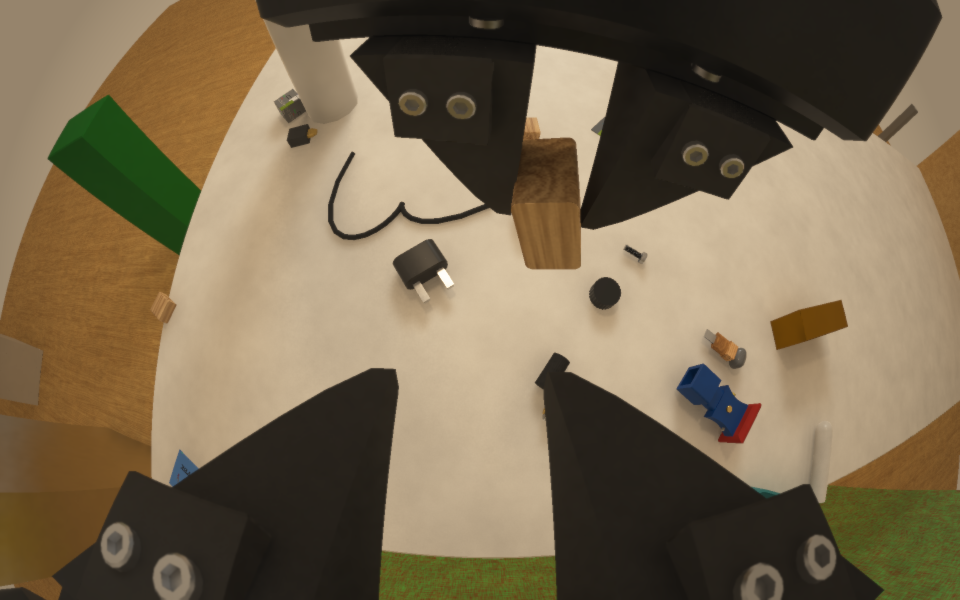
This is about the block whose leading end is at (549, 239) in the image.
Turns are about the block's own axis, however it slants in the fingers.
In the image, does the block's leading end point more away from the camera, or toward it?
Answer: Toward
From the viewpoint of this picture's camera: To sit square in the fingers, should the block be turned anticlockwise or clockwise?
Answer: Clockwise
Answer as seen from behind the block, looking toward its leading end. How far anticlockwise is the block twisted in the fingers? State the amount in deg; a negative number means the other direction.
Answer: -17
